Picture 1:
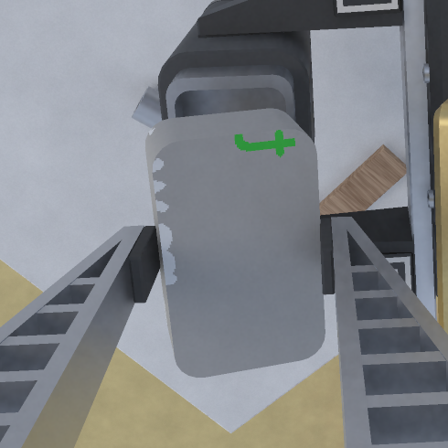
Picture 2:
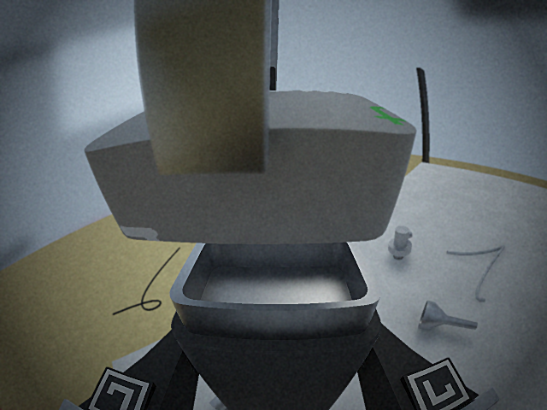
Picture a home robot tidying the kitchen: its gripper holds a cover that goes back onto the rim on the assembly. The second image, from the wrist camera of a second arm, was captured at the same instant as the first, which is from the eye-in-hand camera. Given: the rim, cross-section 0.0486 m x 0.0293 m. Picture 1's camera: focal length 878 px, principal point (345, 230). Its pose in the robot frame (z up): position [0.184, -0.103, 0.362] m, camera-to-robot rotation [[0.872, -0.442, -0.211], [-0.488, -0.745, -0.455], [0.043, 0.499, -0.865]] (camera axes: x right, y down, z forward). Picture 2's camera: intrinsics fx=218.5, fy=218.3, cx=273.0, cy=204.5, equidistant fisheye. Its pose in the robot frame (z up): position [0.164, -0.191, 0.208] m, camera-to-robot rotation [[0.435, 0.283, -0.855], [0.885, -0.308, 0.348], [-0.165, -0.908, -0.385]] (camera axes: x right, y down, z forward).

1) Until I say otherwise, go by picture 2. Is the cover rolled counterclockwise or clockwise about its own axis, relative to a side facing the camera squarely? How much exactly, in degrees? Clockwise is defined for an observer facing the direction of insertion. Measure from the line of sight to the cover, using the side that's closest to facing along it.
10° clockwise

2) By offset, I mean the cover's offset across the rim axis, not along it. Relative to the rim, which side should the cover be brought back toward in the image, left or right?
Right

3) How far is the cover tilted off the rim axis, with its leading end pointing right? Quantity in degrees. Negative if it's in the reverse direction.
1

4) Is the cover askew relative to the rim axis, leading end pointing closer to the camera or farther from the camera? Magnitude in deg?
14° farther

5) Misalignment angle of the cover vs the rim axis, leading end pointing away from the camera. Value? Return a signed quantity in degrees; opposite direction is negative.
14

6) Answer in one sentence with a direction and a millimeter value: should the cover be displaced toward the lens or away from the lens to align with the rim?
It should be displaced 1 mm toward the lens.

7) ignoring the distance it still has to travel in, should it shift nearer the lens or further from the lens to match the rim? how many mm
nearer the lens, 1 mm

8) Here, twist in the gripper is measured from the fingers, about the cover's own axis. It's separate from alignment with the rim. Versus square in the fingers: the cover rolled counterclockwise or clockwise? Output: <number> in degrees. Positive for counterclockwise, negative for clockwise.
0
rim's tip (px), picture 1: (236, 177)
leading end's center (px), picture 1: (229, 227)
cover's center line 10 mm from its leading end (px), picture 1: (237, 243)
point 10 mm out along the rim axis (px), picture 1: (232, 191)
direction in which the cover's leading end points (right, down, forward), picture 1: [-0.28, -0.35, 0.89]
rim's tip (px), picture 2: (274, 265)
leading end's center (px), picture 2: (250, 188)
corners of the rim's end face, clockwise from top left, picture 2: (201, 235), (352, 234), (386, 301), (163, 301)
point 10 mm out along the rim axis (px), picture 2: (273, 231)
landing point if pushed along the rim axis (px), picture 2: (256, 265)
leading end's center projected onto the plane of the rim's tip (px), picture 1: (237, 195)

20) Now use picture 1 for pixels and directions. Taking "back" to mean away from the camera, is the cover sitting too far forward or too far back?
too far back

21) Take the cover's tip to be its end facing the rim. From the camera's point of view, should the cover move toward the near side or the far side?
Toward the near side.
